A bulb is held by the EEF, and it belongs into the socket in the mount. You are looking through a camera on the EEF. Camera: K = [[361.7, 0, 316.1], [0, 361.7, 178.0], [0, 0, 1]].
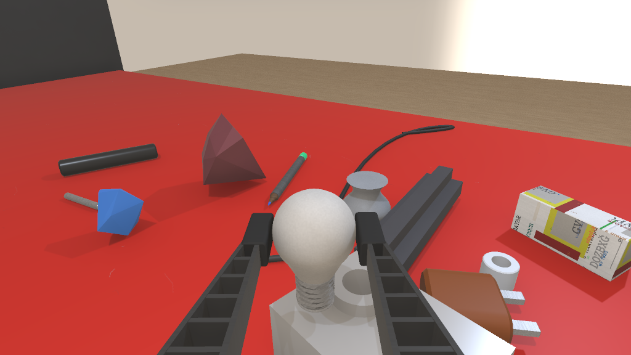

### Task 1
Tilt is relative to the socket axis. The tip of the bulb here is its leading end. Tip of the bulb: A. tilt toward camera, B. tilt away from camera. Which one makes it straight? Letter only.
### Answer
A
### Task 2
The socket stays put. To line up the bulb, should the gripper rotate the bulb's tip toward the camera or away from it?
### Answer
Rotate the tip 3° toward the camera.
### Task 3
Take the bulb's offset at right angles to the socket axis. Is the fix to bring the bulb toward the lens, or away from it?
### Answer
Away from the lens, 13.9 mm.
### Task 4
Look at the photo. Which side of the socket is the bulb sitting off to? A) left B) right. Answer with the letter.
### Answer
A
